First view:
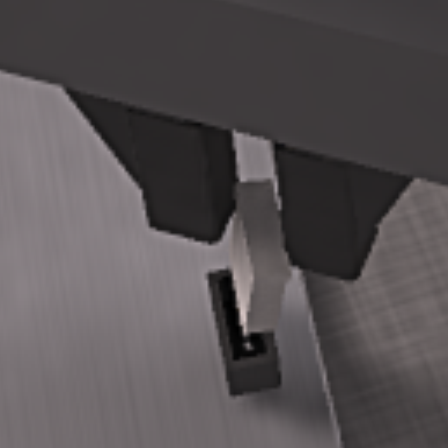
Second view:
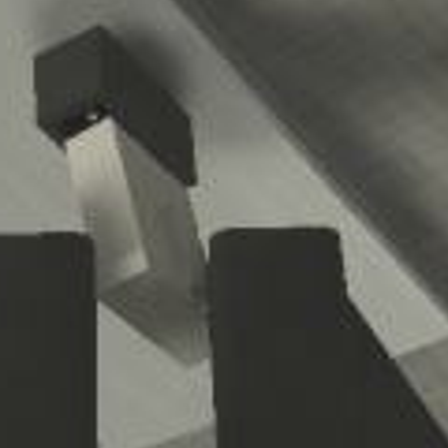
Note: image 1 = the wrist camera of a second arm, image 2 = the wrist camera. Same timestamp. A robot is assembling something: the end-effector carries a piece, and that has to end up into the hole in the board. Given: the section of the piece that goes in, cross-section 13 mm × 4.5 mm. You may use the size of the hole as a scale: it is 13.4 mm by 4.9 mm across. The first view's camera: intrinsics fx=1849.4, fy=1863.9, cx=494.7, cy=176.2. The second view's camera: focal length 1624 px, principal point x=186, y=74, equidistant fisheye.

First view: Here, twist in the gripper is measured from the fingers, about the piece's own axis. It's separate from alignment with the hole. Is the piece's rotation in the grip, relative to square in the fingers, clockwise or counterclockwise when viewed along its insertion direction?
Counterclockwise
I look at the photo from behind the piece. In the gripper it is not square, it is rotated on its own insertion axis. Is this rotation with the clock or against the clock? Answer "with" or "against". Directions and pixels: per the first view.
against
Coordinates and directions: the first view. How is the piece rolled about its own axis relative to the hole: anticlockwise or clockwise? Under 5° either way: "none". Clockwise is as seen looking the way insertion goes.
none
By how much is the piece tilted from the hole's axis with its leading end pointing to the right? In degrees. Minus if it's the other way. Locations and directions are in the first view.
-8
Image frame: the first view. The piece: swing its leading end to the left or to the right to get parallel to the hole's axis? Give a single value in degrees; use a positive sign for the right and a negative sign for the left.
8
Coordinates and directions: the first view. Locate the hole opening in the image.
x=242, y=315
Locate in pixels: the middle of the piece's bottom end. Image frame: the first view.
x=251, y=291
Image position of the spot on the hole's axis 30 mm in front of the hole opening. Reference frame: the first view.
x=227, y=195
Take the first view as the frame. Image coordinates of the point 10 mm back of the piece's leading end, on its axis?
x=258, y=254
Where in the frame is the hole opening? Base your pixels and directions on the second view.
x=118, y=154
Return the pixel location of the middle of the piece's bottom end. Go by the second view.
x=127, y=164
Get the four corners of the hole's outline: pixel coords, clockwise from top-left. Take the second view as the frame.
x=52, y=124, x=100, y=103, x=180, y=182, x=135, y=201
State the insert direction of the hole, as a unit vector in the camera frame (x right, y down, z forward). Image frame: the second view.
[-0.07, -0.74, 0.67]
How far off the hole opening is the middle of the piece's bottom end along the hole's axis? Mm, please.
3.1 mm
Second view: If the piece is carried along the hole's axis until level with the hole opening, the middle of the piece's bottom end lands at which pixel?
x=125, y=136
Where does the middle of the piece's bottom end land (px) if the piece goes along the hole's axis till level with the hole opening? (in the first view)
x=253, y=302
